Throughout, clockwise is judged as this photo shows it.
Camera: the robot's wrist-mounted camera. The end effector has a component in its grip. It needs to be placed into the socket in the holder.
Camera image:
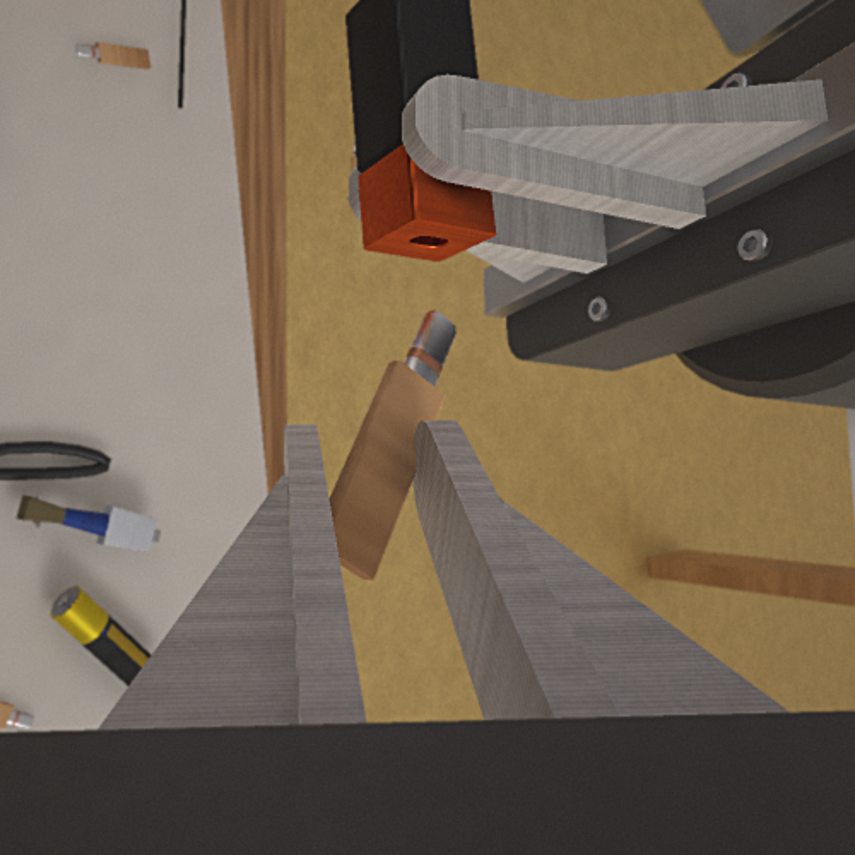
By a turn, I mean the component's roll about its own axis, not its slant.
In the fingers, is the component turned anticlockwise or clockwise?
clockwise
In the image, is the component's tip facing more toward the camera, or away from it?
away
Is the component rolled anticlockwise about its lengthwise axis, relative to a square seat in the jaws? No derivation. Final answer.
no
